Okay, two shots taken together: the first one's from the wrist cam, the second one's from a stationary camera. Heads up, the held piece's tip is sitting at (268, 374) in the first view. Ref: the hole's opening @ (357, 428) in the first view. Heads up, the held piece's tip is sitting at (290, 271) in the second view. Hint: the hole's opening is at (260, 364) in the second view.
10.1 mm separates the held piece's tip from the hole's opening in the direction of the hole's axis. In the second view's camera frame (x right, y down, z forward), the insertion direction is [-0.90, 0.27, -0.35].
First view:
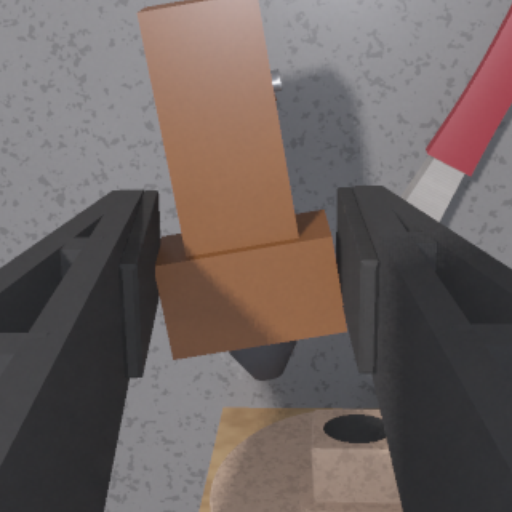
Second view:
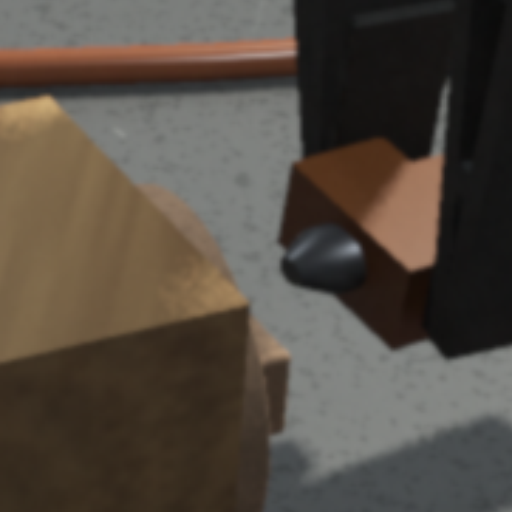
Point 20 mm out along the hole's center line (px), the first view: (354, 299)
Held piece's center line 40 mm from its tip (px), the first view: (215, 93)
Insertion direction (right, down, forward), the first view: [0.05, 0.97, 0.25]
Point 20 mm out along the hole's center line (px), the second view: (418, 326)
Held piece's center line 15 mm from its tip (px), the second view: (395, 240)
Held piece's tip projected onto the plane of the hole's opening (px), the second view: (211, 290)
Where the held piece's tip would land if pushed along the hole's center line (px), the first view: (271, 438)
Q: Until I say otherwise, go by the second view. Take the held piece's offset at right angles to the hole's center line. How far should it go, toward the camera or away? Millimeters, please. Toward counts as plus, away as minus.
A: +8.3 mm
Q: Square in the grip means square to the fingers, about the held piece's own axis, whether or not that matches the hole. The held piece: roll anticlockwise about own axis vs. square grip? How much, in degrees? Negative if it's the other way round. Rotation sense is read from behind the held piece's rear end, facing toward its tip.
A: 0
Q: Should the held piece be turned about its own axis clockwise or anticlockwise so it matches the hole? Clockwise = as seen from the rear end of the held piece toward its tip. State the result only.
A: Clockwise
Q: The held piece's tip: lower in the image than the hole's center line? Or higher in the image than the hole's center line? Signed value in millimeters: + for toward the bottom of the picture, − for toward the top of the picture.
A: -9.2
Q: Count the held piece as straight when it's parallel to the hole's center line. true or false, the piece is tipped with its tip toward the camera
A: true
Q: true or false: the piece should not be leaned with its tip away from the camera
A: false
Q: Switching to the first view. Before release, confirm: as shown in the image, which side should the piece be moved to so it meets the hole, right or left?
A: Right
